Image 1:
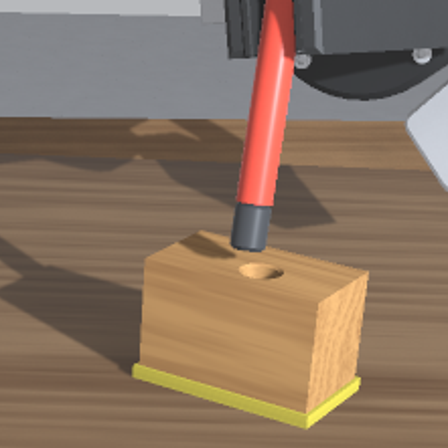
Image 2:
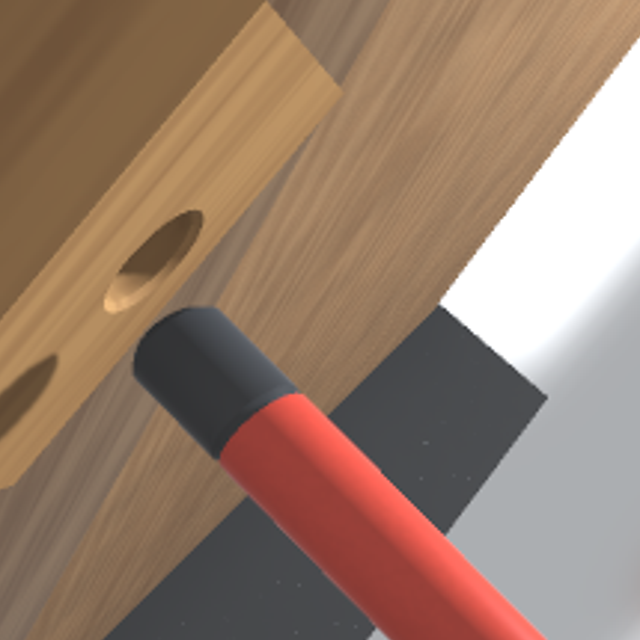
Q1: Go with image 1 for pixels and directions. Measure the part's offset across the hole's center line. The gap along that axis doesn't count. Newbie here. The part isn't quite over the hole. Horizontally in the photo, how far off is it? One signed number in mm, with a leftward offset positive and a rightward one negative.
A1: +4.0 mm

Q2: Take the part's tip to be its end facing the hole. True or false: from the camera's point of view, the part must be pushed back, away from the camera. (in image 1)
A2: False

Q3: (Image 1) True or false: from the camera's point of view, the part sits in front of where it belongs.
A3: False

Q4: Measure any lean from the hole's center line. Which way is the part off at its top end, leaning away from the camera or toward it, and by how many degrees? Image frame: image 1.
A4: Away from the camera, 14°

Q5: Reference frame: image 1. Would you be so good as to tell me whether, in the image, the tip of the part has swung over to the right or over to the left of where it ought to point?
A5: It has swung 4° over to the left.
